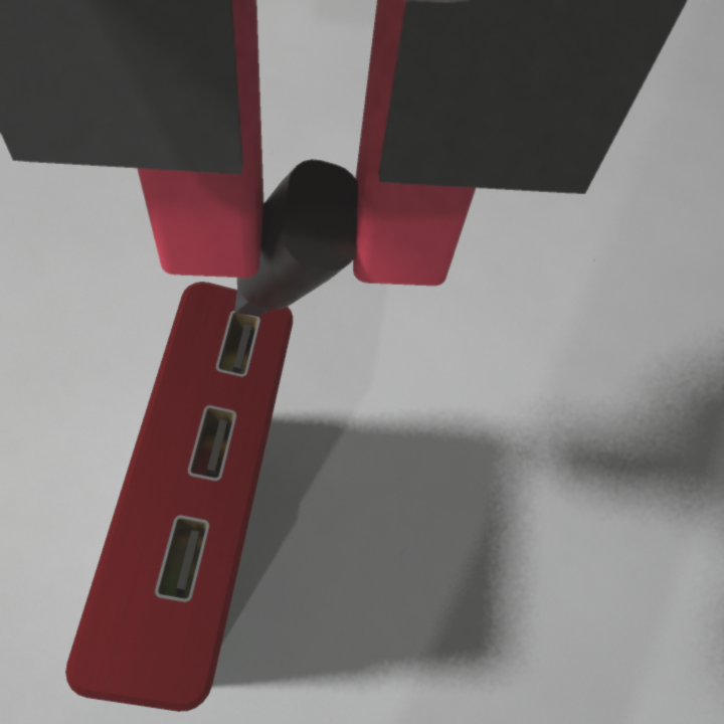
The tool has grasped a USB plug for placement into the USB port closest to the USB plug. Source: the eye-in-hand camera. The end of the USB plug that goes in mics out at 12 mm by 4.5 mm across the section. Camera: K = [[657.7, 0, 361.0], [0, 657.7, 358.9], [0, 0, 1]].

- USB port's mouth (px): [238, 342]
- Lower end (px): [251, 281]
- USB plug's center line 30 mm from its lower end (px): [307, 229]
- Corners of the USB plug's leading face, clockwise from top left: [242, 245], [267, 250], [259, 317], [234, 313]
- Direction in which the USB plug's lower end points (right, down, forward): [-0.40, 0.12, 0.91]
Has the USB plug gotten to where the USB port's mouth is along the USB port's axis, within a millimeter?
No
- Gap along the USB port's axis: 18 mm
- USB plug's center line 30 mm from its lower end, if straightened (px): [272, 169]
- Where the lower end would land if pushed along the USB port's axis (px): [242, 327]
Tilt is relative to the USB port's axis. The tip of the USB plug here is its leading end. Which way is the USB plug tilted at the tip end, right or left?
Left
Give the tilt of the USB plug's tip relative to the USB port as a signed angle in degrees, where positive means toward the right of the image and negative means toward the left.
-11°
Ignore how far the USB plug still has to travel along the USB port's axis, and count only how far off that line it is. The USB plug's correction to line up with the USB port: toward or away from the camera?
Toward
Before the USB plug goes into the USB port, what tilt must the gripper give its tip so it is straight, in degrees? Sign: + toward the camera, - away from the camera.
+14°
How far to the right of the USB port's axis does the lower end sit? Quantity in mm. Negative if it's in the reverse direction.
0
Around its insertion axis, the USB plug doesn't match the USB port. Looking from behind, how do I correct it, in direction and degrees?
Clockwise by 9°
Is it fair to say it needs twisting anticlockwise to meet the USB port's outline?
No
